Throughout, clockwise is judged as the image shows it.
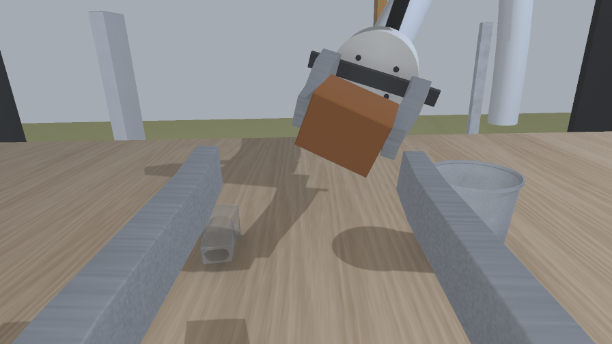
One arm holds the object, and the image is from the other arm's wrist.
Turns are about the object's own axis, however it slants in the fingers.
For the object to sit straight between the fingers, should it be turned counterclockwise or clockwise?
counterclockwise

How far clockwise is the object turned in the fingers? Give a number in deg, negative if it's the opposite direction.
6
